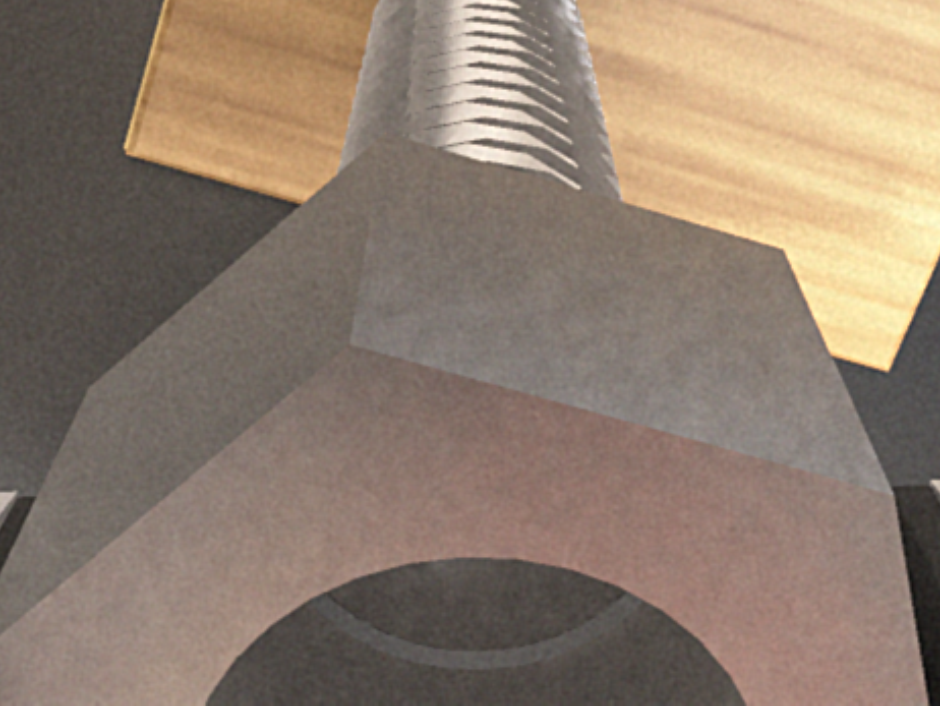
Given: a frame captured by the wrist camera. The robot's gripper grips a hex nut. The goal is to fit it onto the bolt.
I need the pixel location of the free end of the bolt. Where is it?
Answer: x=476, y=490
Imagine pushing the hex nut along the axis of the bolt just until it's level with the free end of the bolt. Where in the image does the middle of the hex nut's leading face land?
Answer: x=476, y=486
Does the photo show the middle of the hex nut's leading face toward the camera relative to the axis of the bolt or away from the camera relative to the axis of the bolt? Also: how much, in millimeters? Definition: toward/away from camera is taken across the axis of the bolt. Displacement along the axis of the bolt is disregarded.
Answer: 0 mm
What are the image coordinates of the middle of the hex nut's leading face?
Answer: x=476, y=488
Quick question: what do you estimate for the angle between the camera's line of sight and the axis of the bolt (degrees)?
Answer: 37
